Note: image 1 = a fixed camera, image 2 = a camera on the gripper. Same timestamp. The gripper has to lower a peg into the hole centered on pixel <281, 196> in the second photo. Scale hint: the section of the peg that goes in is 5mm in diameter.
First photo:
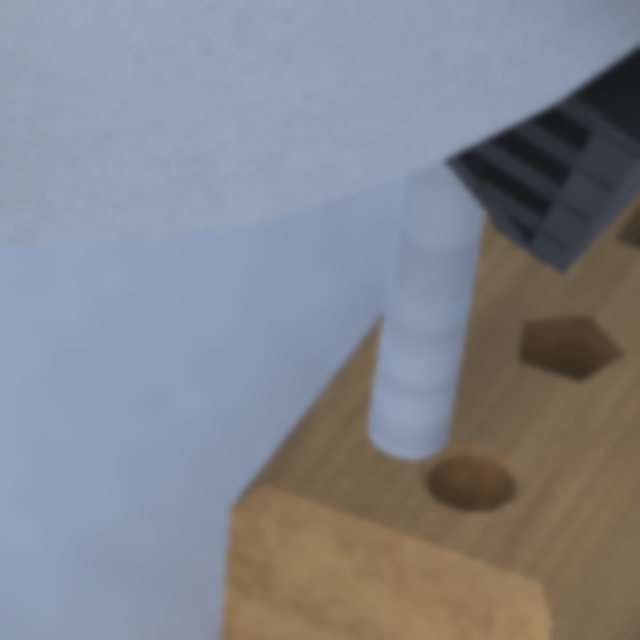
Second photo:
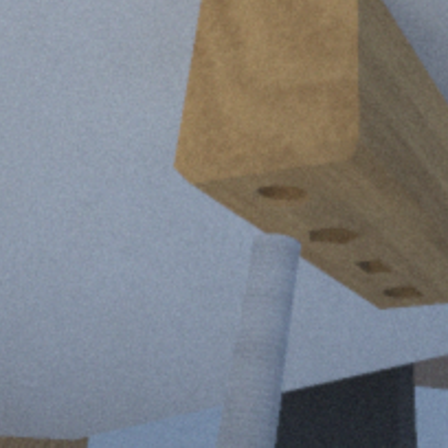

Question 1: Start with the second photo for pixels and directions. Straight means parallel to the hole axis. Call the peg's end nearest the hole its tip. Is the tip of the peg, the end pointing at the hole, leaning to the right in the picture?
Yes
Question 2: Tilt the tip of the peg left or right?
Left
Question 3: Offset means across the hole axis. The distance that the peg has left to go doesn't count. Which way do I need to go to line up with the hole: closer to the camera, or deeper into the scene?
Deeper into the scene.
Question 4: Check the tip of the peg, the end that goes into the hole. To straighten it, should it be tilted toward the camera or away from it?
Toward the camera
